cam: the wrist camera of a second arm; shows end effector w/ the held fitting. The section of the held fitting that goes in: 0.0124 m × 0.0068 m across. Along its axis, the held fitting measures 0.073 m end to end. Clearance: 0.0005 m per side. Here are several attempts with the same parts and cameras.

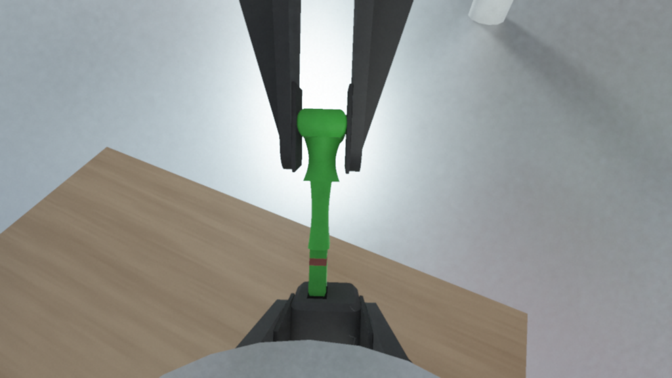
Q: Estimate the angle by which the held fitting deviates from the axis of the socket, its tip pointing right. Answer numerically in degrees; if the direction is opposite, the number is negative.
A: 0
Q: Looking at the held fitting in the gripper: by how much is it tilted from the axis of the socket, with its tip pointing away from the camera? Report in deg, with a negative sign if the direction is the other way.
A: 0
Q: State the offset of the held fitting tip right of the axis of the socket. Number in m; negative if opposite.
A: 0.000
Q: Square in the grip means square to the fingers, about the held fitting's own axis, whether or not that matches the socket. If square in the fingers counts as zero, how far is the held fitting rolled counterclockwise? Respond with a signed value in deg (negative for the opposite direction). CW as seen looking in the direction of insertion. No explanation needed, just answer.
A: 0
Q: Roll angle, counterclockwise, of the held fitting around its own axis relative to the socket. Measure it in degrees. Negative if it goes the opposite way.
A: 0
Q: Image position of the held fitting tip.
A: (317, 290)
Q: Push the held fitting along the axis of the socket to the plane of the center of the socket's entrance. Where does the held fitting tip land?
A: (317, 291)
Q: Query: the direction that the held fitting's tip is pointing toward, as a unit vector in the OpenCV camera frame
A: [-0.03, 1.00, 0.02]

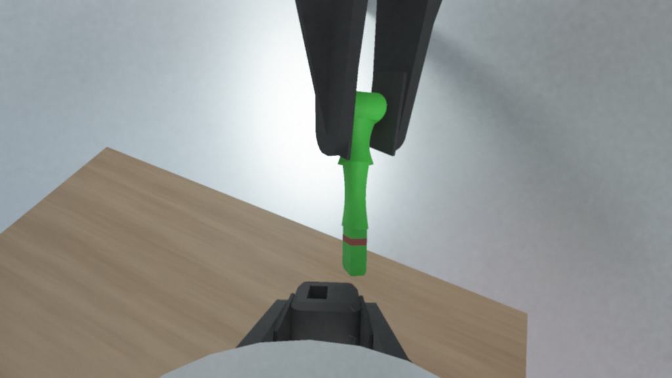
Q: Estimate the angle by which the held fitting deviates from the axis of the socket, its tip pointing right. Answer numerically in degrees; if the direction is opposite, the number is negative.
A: 1
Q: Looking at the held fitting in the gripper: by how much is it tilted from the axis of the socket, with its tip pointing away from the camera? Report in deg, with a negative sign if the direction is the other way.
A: -2
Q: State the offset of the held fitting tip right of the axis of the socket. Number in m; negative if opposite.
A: 0.015
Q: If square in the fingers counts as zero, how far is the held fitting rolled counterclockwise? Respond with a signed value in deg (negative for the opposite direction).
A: -16
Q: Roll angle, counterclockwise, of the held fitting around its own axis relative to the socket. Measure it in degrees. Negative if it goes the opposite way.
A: 13
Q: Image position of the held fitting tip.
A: (353, 272)
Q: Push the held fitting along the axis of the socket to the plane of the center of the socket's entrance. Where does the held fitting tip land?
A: (353, 292)
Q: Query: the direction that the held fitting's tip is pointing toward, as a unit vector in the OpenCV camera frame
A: [-0.02, 1.00, -0.01]

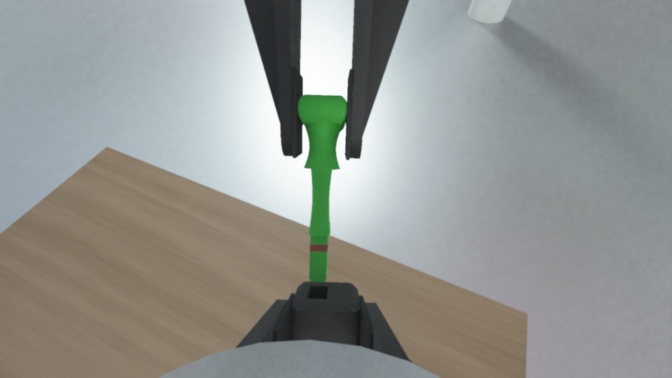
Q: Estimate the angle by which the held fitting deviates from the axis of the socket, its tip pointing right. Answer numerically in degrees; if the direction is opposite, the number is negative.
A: 0
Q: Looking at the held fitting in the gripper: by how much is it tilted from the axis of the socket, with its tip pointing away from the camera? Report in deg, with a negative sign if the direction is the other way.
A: 0
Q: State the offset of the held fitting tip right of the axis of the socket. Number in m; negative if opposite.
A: 0.000
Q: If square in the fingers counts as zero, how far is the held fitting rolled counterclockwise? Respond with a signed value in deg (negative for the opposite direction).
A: 0
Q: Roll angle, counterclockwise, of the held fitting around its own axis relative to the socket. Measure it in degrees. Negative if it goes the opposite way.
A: 0
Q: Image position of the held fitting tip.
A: (318, 277)
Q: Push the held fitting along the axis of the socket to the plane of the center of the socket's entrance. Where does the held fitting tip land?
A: (318, 291)
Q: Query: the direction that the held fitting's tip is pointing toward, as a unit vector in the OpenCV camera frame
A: [-0.03, 1.00, 0.02]

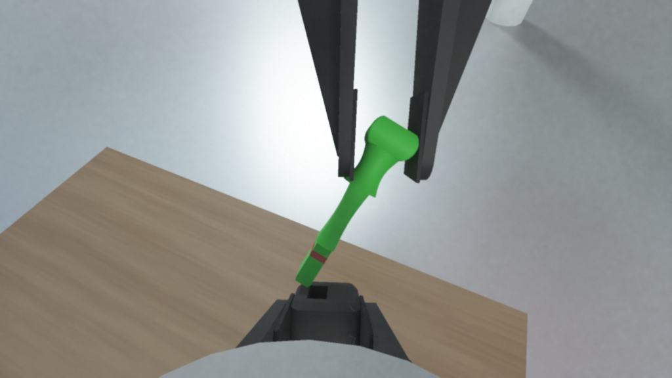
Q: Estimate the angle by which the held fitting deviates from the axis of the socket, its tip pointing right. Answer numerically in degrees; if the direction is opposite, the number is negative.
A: -29
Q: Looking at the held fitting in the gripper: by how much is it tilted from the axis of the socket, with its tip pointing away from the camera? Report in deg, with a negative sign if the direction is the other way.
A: 9
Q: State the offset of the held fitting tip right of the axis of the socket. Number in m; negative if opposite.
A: -0.006
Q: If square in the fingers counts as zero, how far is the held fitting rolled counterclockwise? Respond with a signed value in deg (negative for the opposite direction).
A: -2
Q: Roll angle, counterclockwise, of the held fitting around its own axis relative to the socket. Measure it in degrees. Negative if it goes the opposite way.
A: 0
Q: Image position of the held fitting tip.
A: (303, 278)
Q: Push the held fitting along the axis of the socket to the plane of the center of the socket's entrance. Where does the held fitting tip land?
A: (302, 289)
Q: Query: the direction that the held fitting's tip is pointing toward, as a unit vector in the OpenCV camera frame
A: [-0.52, 0.85, 0.11]

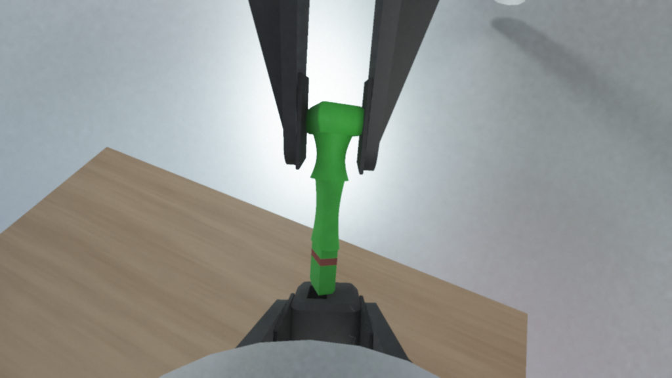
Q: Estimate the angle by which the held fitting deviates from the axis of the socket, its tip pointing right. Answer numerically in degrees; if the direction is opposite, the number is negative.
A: -2
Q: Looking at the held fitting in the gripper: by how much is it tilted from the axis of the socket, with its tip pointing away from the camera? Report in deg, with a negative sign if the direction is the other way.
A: 6
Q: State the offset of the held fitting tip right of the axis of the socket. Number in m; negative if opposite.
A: 0.001
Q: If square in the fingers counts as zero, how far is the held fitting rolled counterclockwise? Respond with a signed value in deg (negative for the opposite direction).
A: 22
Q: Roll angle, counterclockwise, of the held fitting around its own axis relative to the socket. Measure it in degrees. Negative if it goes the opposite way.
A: 22
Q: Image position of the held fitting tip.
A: (321, 288)
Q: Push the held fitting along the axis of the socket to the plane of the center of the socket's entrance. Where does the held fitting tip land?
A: (321, 292)
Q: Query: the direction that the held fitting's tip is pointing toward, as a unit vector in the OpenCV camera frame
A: [-0.07, 0.99, 0.12]

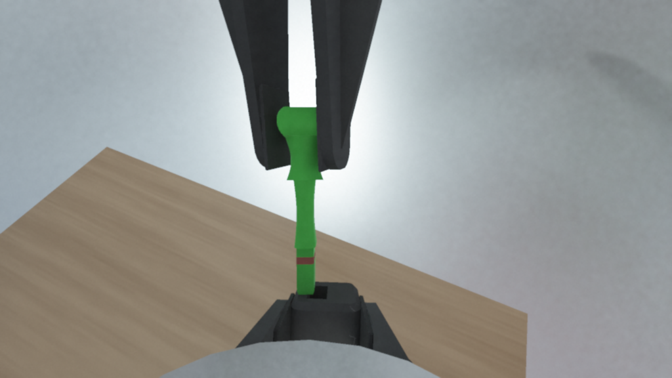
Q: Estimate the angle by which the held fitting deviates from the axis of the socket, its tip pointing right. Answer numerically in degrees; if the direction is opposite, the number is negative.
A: 3
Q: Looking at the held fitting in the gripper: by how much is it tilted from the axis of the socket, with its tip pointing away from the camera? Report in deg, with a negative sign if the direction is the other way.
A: 0
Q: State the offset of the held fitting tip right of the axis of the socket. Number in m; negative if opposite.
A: -0.005
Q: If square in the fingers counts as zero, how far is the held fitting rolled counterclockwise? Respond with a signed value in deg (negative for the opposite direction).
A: 23
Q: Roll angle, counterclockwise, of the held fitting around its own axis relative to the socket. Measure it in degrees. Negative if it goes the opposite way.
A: 2
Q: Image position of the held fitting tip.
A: (306, 289)
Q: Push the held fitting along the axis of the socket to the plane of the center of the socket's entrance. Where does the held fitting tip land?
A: (306, 291)
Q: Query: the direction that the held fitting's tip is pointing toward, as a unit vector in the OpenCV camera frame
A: [0.01, 1.00, 0.03]

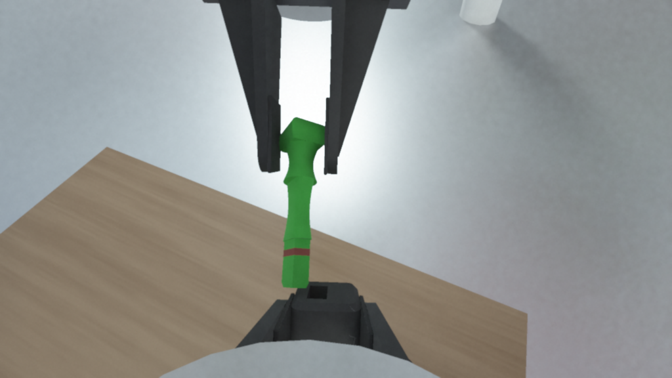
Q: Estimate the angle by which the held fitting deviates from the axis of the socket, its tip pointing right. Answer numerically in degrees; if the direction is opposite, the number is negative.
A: -1
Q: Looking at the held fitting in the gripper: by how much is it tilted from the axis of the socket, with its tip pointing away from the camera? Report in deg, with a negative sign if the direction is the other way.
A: -19
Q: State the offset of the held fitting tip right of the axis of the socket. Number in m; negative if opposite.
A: -0.010
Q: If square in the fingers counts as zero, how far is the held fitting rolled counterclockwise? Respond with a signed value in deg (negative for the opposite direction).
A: 30
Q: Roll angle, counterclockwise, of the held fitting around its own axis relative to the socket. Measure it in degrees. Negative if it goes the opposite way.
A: 30
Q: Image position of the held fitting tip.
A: (294, 287)
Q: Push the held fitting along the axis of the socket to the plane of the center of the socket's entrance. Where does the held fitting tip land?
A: (294, 293)
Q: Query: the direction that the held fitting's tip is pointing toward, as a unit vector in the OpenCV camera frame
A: [-0.01, 0.95, -0.31]

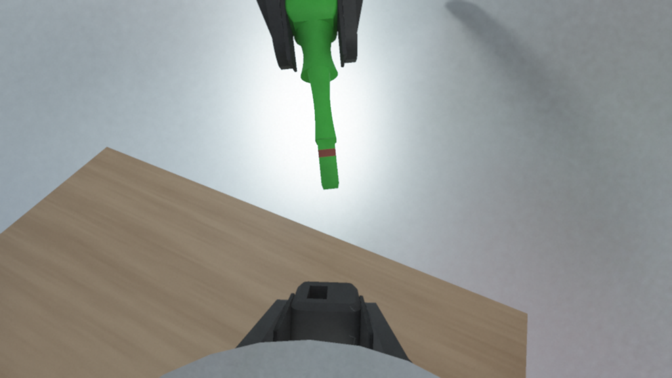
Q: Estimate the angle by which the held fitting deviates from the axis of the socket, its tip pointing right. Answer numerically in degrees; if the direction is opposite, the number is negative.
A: 8
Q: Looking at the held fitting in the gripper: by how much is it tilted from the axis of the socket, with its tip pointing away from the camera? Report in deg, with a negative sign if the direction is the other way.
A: -1
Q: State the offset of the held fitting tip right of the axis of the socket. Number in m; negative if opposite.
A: 0.004
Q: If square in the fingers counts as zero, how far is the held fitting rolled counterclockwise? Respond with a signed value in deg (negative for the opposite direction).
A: 0
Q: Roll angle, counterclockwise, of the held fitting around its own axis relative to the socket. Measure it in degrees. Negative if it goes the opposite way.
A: 0
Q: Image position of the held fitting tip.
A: (331, 189)
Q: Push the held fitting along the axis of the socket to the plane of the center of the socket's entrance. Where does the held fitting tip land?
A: (327, 295)
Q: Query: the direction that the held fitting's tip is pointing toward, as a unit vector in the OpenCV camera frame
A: [0.10, 0.99, 0.01]
